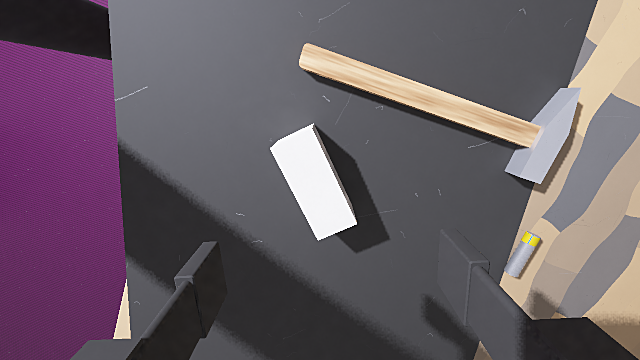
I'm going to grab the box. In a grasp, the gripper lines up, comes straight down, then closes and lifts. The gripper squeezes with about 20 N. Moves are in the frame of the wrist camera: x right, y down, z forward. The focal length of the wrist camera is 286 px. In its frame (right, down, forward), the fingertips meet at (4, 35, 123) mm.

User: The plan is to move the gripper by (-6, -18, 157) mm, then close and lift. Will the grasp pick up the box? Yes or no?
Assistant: Yes

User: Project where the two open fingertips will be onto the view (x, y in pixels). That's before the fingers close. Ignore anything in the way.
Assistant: (271, 199) and (365, 194)

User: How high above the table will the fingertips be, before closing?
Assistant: 21 mm

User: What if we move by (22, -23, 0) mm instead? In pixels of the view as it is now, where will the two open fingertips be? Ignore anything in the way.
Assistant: (274, 214) and (489, 202)

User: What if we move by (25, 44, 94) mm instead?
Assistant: (298, 288) and (419, 281)
